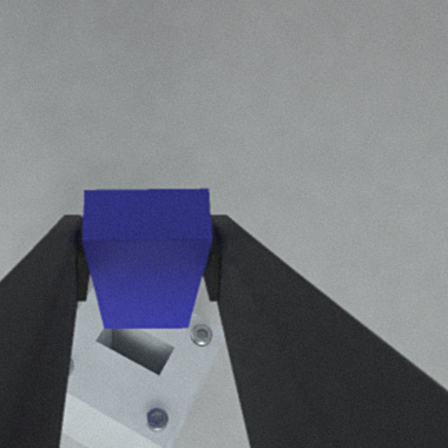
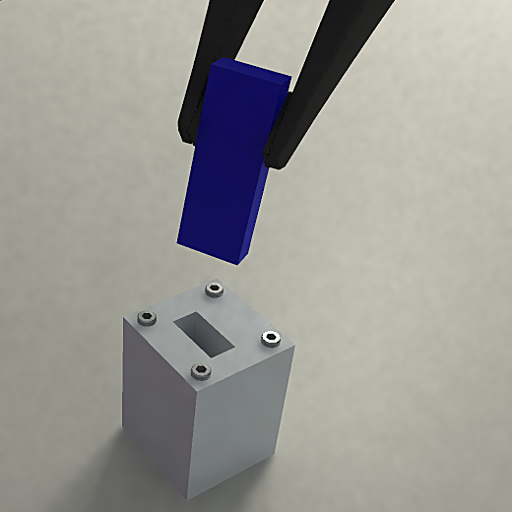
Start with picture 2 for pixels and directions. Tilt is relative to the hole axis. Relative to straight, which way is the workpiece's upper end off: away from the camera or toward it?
Its upper end is off away from the camera.

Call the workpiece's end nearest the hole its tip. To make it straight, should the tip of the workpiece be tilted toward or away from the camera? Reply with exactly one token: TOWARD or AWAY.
AWAY

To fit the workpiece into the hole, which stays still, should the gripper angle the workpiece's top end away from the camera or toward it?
Angle the top end 7 degrees toward the camera.

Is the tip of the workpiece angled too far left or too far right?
Too far left

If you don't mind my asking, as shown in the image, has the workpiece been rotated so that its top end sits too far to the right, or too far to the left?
Its top end sits 6° too far to the right.

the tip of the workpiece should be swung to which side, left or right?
right

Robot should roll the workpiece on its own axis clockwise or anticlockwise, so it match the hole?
clockwise

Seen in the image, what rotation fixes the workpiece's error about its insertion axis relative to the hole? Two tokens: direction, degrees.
clockwise 29

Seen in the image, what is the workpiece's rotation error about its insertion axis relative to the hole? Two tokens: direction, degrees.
anticlockwise 29

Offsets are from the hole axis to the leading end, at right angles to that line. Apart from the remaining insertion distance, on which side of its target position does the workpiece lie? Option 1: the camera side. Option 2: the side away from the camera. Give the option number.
2
